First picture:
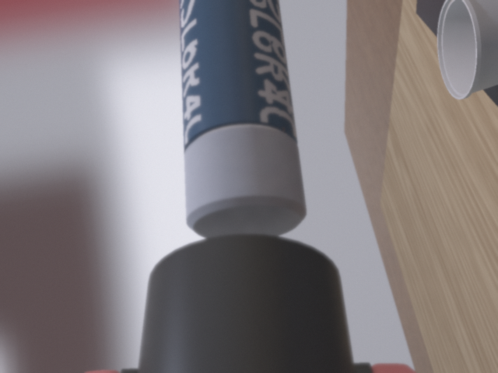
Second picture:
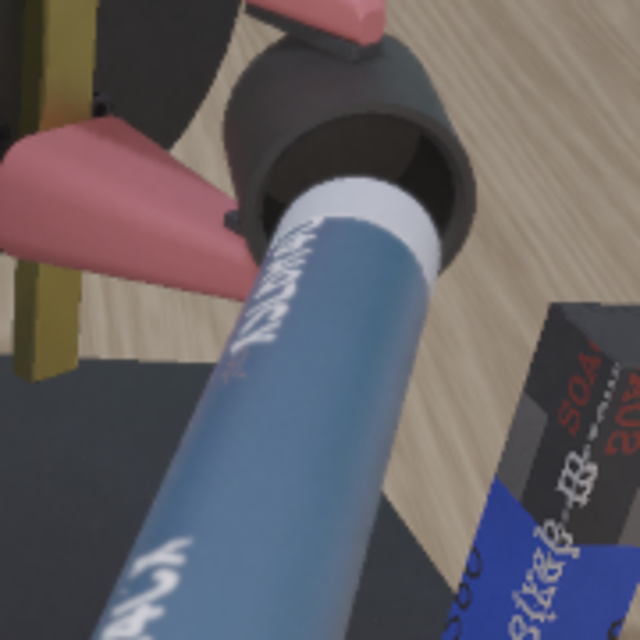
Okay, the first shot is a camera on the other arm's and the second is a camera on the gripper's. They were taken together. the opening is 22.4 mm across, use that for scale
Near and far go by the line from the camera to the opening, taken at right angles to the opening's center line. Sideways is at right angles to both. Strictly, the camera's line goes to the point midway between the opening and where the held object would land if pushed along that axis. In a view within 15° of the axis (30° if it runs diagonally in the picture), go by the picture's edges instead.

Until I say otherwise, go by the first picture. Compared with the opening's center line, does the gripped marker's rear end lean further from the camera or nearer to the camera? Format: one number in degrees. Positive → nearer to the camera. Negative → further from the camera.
17

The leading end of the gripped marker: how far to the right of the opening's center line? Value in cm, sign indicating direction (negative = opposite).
0.1

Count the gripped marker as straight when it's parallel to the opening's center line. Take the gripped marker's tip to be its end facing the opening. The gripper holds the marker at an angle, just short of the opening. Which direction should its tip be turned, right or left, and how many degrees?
Left, 3 degrees

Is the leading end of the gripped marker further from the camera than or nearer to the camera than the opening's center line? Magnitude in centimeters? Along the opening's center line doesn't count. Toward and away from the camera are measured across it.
nearer, 0.2 cm

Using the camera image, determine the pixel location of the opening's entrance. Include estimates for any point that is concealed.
(244, 288)

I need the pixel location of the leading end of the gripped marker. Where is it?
(247, 225)

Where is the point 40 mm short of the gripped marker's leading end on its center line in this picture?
(230, 18)

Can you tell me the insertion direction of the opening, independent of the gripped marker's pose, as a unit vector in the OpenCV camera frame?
[0.03, 0.77, -0.64]

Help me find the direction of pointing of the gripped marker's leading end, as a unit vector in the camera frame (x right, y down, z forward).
[0.08, 0.92, -0.39]

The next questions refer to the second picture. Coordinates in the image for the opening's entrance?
(359, 210)

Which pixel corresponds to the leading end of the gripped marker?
(357, 252)

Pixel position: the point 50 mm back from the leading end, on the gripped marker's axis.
(285, 455)

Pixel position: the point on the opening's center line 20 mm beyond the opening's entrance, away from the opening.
(387, 290)

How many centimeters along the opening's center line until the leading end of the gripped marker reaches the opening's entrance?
1.0 cm

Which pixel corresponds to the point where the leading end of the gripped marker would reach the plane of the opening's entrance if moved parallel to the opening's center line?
(344, 214)

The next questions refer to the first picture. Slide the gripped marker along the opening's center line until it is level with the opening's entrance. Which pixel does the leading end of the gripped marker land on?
(248, 282)
